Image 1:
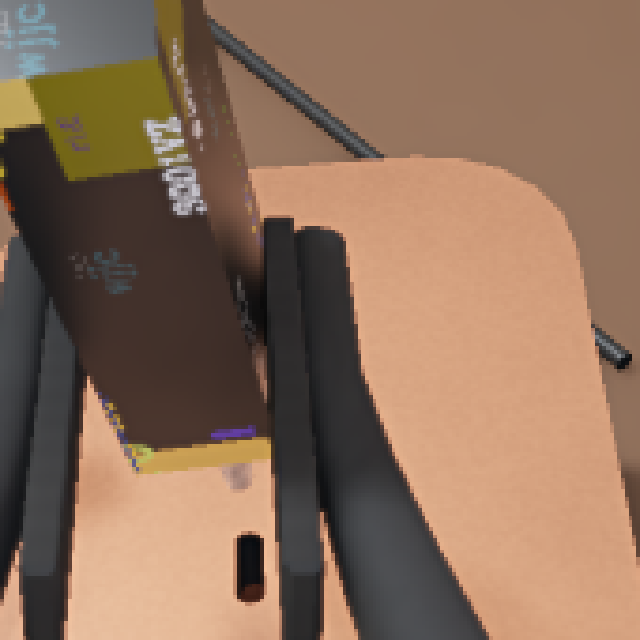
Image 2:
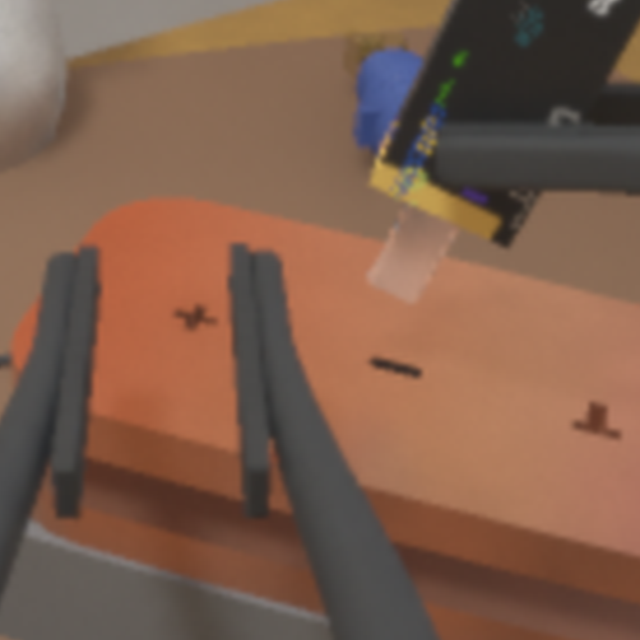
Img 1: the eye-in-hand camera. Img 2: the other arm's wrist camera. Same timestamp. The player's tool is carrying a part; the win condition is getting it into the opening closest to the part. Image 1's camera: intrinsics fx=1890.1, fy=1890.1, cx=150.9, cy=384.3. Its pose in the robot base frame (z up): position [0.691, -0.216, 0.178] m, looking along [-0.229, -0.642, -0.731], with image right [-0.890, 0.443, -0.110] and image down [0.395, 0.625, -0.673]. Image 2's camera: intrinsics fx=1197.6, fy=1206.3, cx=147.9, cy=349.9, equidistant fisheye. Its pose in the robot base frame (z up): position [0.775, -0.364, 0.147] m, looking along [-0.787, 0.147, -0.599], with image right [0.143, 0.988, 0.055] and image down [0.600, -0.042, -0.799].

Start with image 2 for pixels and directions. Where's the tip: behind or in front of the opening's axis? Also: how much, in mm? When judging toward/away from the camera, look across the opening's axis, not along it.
behind, 0.1 mm

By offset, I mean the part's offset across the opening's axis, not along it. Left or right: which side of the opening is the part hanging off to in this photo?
left

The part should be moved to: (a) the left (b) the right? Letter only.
b

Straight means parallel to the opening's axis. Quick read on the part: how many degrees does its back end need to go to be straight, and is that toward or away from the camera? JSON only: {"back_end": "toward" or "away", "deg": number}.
{"back_end": "away", "deg": 6}

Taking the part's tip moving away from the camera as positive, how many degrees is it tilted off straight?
6°

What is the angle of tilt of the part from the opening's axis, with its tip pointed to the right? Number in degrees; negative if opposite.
-14

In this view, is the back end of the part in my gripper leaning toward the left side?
No
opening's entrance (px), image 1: (249, 567)
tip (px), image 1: (238, 452)
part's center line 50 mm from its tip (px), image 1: (105, 84)
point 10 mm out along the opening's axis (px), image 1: (240, 493)
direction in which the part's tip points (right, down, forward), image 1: [0.20, 0.46, 0.86]
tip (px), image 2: (392, 289)
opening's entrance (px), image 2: (395, 367)
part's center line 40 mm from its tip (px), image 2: (525, 42)
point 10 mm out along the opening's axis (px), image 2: (408, 307)
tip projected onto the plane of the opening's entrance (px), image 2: (377, 363)
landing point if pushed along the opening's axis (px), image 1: (249, 543)

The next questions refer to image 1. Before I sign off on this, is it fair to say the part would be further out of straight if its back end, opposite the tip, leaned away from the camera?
No

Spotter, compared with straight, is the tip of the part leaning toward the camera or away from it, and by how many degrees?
Away from the camera, 14°
